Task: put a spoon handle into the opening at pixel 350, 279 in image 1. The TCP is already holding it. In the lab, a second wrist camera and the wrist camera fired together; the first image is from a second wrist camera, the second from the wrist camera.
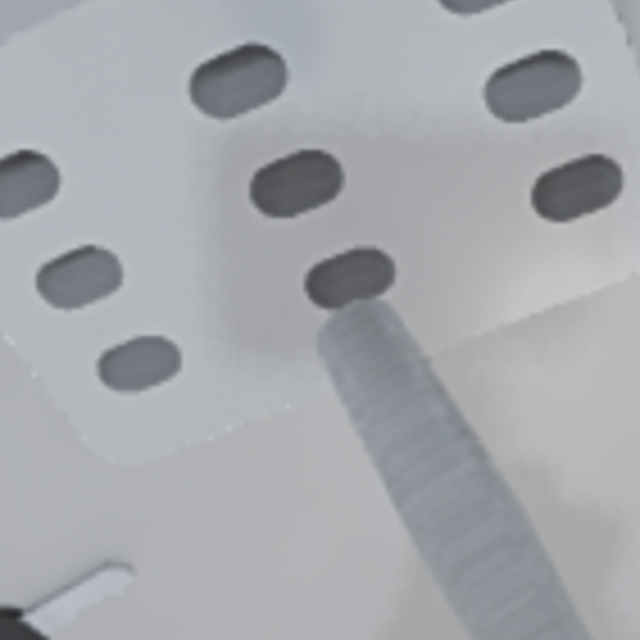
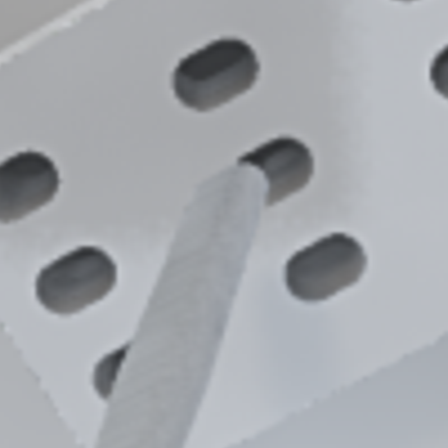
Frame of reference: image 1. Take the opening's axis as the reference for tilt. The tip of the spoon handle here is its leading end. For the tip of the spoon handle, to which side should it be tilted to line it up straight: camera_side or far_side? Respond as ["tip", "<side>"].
["tip", "camera_side"]
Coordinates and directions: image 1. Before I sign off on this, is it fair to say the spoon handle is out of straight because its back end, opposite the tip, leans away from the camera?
No
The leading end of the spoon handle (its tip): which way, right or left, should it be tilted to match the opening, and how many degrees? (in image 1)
Right, 12°
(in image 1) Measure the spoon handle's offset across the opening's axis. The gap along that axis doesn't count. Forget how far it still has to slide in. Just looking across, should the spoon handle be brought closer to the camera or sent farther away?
farther away
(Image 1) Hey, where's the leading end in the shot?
(348, 320)
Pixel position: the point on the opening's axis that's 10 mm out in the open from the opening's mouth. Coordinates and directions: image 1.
(352, 318)
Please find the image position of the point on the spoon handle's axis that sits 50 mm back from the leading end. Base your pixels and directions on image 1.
(464, 520)
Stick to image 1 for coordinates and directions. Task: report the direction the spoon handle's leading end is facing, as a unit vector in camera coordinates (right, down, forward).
[-0.22, -0.44, 0.87]
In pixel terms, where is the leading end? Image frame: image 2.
(234, 181)
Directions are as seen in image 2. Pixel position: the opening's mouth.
(215, 74)
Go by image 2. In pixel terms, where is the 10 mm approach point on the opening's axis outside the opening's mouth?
(217, 83)
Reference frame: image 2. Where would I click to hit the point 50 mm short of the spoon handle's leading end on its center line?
(166, 368)
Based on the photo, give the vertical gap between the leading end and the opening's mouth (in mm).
26.6 mm
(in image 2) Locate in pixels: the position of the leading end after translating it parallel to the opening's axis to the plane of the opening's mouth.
(227, 145)
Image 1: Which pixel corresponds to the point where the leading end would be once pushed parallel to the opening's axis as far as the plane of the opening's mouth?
(343, 213)
